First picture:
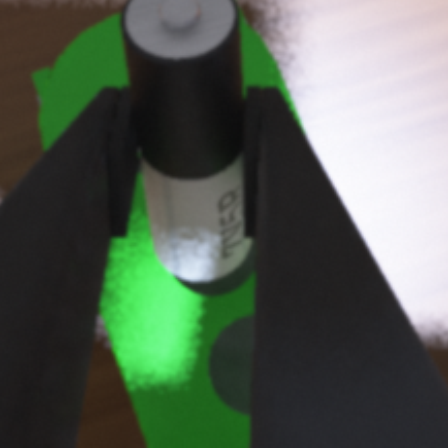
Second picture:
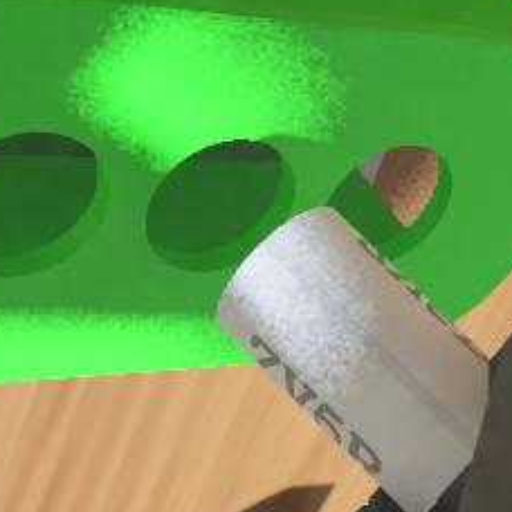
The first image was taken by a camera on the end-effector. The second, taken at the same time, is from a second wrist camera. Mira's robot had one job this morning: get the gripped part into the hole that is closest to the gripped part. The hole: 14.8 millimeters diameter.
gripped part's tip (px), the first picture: [202, 238]
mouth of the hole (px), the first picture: [212, 246]
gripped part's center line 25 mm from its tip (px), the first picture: [192, 138]
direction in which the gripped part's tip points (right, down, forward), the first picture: [0.01, 0.68, 0.73]
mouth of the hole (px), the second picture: [222, 207]
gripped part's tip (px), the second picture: [275, 265]
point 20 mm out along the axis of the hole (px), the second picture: [321, 349]
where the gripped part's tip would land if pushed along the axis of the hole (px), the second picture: [228, 199]
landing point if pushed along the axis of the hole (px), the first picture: [205, 247]

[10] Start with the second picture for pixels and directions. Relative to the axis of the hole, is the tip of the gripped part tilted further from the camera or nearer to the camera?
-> nearer

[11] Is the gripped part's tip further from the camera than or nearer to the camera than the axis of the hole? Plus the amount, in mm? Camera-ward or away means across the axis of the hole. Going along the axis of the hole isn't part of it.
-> 0.5 mm nearer

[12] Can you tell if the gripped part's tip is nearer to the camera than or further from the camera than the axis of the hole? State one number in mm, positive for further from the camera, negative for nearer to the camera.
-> -0.5

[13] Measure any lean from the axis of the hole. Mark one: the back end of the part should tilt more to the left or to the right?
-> left

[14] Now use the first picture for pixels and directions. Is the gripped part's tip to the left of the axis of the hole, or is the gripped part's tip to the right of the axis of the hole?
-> left

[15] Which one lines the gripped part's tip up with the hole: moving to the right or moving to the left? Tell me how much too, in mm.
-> 1.0 mm right

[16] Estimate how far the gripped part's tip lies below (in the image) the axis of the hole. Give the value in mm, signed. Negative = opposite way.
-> 0.1

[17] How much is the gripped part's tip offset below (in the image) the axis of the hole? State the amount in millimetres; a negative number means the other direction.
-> 0.1
